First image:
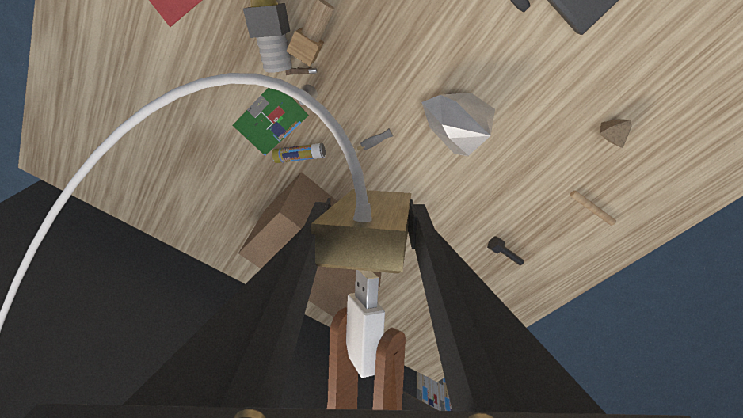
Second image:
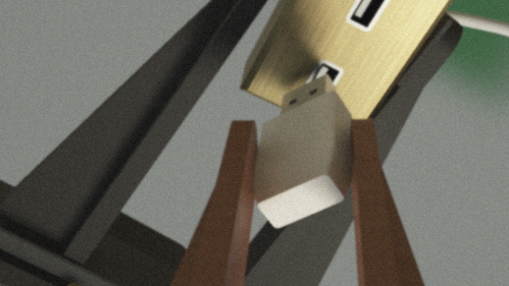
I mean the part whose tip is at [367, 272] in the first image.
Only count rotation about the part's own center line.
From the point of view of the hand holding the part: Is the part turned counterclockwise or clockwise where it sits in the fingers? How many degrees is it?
29° counterclockwise
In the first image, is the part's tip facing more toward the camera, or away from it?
Toward
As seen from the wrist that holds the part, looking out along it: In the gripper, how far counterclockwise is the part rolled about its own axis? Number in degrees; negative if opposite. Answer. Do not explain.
+29
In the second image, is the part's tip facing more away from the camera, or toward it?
Away
